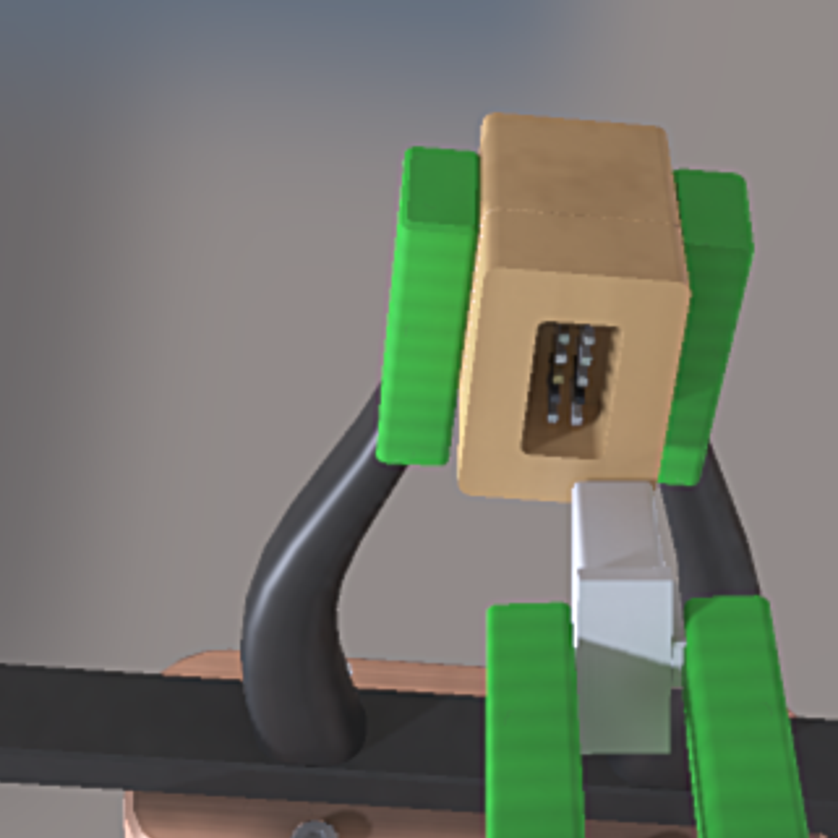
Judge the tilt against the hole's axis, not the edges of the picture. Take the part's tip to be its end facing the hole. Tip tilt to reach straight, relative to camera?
14° toward the camera.
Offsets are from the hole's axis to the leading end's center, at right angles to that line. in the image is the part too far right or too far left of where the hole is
too far right
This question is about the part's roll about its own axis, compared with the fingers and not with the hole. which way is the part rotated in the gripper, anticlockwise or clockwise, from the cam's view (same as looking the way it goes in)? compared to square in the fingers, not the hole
clockwise
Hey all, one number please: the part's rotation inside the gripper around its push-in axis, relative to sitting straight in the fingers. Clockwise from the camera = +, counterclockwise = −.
2°
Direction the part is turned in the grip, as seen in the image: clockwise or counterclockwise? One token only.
clockwise
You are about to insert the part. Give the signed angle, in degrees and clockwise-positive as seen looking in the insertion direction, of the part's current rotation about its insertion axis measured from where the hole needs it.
-6°
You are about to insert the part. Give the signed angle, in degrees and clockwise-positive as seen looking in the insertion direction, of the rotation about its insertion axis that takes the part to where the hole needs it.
+6°
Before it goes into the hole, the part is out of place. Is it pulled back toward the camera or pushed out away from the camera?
Pushed out
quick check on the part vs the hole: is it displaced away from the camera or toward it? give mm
away from the camera, 15 mm
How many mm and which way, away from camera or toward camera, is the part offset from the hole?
15 mm away from the camera.
